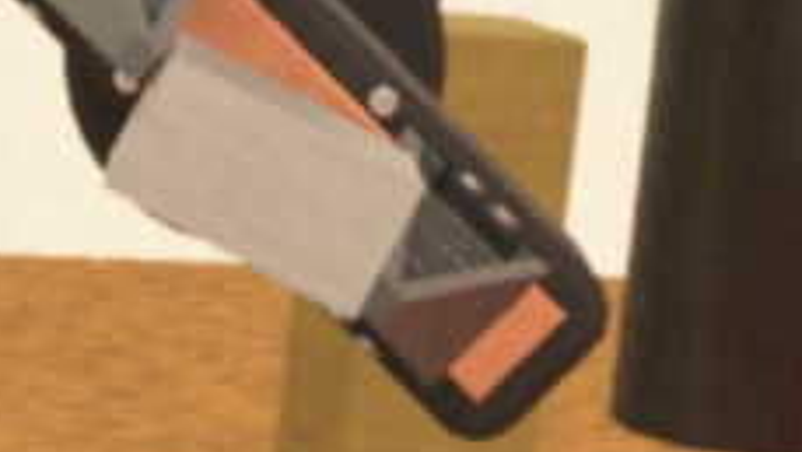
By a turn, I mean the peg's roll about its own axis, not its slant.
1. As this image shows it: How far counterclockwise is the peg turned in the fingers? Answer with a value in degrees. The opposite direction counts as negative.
17

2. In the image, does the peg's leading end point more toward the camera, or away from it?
Toward

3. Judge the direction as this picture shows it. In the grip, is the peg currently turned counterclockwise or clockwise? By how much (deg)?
Counterclockwise, 17°
